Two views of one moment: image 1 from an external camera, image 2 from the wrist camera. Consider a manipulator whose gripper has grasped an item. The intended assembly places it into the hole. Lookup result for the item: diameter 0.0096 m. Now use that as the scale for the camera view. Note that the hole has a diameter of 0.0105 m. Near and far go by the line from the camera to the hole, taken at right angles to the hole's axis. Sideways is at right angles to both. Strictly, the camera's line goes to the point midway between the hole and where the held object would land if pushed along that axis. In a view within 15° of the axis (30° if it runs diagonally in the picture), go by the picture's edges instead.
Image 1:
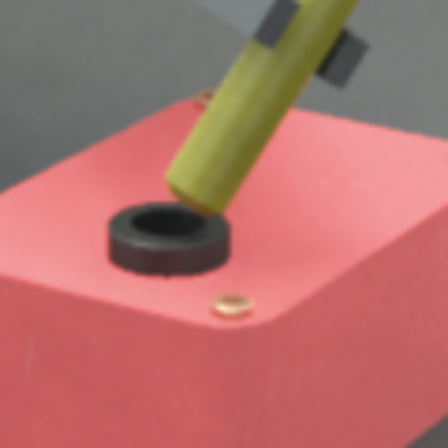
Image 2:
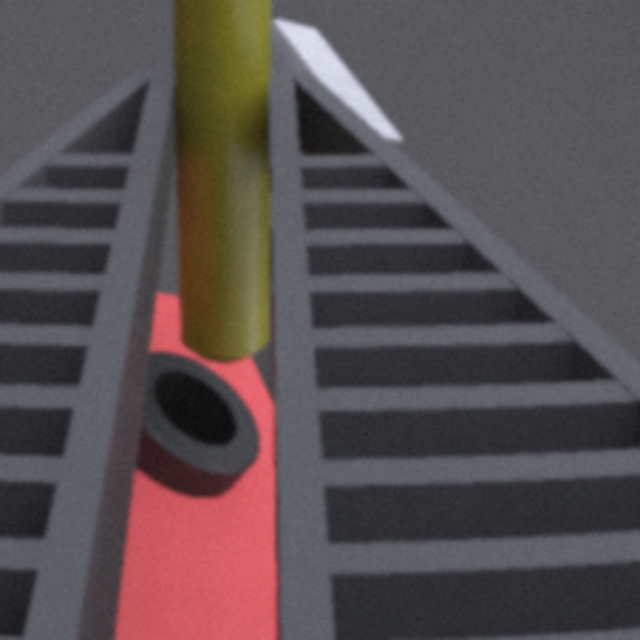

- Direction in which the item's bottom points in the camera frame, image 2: [0.00, 0.96, 0.28]
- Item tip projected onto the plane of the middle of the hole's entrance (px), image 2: x=201, y=375
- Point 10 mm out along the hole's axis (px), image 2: x=247, y=346
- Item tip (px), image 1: x=188, y=204
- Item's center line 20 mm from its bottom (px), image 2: x=222, y=179
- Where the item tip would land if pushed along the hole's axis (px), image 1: x=188, y=236
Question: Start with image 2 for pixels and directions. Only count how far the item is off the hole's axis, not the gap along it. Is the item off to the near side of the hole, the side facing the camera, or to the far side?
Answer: far
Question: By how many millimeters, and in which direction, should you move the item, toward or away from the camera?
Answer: 6 mm toward the camera
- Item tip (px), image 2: x=224, y=347
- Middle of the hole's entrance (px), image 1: x=168, y=222
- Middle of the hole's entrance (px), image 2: x=195, y=408
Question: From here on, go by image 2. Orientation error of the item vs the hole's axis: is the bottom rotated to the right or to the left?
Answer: Right
